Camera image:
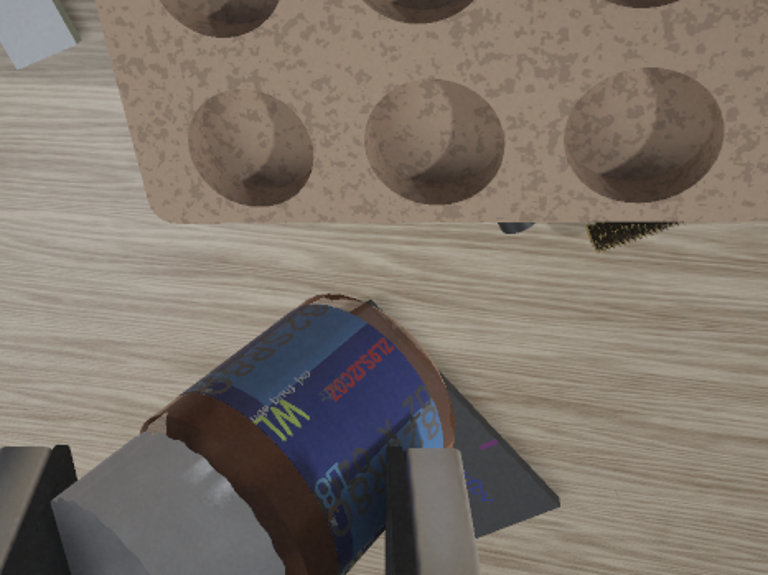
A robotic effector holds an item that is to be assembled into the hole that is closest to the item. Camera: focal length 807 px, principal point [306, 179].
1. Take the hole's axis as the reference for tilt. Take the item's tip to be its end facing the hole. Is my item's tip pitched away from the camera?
No.

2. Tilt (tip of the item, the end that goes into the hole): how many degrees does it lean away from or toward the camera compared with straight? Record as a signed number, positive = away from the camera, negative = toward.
-6°

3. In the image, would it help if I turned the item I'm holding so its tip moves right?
No

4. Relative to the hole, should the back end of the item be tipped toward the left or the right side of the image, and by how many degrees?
Toward the right side, 27 degrees

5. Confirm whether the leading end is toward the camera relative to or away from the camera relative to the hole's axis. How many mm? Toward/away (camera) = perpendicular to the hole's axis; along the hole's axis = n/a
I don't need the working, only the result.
toward, 5.1 mm

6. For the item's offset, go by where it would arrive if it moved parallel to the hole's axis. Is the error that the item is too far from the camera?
No

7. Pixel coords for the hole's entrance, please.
[433, 144]

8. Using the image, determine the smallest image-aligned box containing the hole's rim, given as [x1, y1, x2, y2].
[364, 79, 504, 204]

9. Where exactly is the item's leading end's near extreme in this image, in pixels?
[384, 312]

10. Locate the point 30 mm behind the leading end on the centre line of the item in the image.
[226, 513]

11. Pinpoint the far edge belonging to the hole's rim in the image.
[419, 203]

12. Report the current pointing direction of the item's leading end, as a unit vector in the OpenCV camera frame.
[0.65, -0.40, 0.64]

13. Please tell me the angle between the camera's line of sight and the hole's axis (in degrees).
26°

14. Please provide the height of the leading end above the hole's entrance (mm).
89.0 mm

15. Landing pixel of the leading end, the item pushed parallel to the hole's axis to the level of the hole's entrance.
[433, 125]

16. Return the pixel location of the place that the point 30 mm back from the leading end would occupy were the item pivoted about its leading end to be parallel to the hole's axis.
[332, 555]
